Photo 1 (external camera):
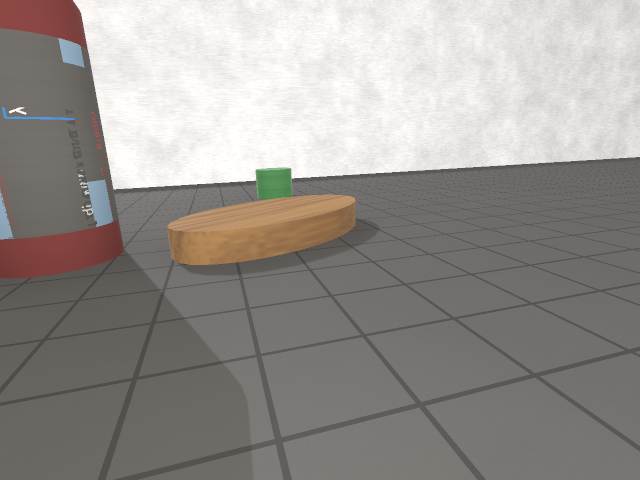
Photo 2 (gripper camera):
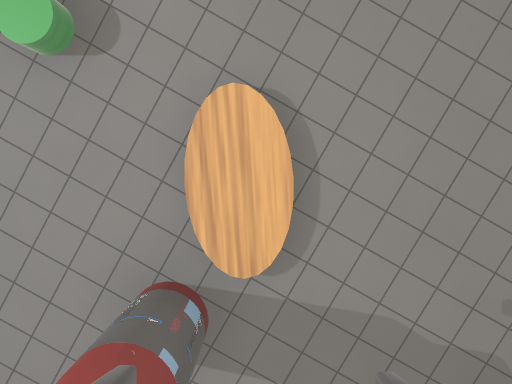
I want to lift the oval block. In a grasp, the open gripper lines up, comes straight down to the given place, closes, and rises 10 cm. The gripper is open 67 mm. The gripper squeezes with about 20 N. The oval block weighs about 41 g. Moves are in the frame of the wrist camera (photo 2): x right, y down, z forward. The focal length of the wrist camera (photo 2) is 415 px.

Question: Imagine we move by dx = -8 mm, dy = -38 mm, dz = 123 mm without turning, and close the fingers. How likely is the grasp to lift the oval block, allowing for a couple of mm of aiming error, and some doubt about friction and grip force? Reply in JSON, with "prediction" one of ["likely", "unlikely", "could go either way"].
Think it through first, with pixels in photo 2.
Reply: Open fingertips: [182, 216] and [299, 218]
Their height above the table: 6 mm
Way in: clear.
The fingers overlap it by 7 mm from their tips.
Width at the pads: 57 mm
Once gripped, the pads press on it about 15° from head-on.
Weight: about 41 g
Center of mass: [239, 181], 21 mm horizontally from the middle of where it's gripped
The pads can hold that.
Answer: {"prediction": "likely"}

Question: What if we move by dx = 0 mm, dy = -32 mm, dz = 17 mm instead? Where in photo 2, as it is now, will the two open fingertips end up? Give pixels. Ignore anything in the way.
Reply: [151, 254] and [359, 258]

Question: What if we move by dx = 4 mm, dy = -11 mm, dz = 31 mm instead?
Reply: [171, 307] and [360, 312]

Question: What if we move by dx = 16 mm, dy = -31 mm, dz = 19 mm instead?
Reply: [201, 254] and [406, 258]

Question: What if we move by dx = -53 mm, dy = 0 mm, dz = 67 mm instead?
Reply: [60, 309] and [211, 312]

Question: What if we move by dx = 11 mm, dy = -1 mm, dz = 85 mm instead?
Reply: [208, 296] and [346, 299]

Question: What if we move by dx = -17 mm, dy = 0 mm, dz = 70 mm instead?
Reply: [142, 307] and [291, 311]

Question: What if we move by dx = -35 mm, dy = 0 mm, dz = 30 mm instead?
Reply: [62, 338] and [251, 343]
